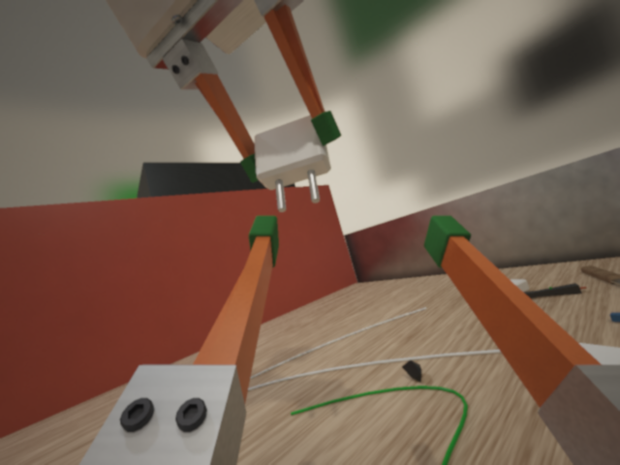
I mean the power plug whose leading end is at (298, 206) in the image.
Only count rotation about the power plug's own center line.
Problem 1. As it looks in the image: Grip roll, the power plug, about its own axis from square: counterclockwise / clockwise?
clockwise
